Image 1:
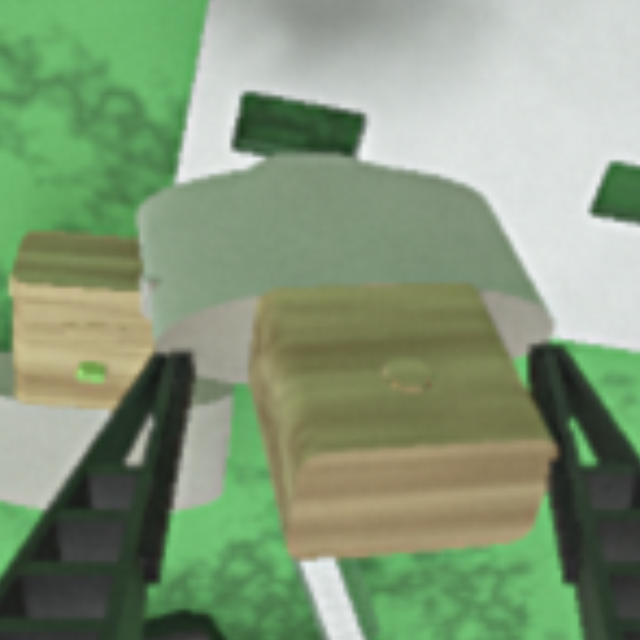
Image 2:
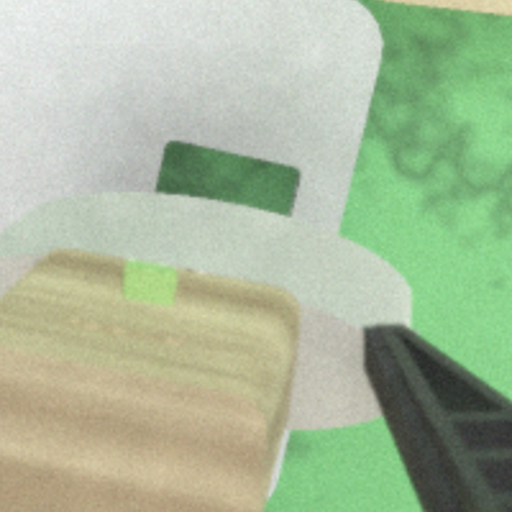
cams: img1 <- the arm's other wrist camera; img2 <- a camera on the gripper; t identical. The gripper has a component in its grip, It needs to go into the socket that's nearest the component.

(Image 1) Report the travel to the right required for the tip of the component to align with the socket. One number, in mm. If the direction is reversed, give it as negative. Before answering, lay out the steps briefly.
Tip at [304, 167], socket at [299, 132]
Gap along the axis ≈ 16.3 mm
Pushed straight in, it lands at [302, 119]
Its miss has a component of 3.5 px to the right
Scale that way ≈ 5.65 px/mm
Offset = 3.5 / 5.65 = 0.6 mm
Final answer: -0.6
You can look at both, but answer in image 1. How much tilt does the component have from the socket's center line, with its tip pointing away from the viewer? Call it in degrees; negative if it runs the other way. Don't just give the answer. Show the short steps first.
If it were straight, the component would be seen about 31° from end-on
It's seen about 34° from end-on
Its back end leans 34 - 31 = 3° away from the viewer, so its tip points toward the viewer
Final answer: -3
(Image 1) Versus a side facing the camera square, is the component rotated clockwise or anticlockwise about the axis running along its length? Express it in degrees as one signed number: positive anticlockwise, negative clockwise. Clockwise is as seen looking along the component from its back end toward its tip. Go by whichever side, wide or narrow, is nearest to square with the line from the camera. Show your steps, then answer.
Across its tip, its midline runs from [275, 167] to [332, 167]
Square to the camera, that would run from [276, 176] to [332, 157]
So it's rolled about 23° clockwise
Final answer: -23
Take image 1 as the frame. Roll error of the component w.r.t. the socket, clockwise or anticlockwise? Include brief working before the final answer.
Across its tip, its midline runs from [275, 167] to [332, 167]
Matched to the socket, that would run from [275, 164] to [332, 169]
So it's rolled about 6° anticlockwise
Final answer: anticlockwise
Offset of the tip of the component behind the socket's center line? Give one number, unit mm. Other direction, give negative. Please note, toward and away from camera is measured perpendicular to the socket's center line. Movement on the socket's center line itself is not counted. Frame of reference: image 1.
-2.6
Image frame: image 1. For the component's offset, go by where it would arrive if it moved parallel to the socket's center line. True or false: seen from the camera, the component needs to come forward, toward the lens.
False
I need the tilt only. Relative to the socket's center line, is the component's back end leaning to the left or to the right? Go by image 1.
right
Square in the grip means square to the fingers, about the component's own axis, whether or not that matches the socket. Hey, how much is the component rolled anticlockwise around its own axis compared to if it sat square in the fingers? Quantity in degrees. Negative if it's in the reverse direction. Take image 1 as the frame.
-8
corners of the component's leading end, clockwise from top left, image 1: [276, 153], [334, 153], [330, 180], [273, 180]
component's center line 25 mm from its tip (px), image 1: [335, 255]
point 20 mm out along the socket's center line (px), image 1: [301, 192]
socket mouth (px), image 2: [226, 190]
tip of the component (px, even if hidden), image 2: [223, 236]
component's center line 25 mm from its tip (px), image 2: [192, 288]
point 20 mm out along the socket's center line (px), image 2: [227, 226]
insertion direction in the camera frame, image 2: [0.06, -0.14, 0.99]
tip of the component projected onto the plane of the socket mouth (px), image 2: [223, 205]
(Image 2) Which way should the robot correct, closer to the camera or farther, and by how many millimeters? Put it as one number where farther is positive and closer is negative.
-2.6 mm
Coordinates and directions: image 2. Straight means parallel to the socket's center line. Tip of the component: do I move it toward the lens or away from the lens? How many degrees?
Toward the lens, 2°
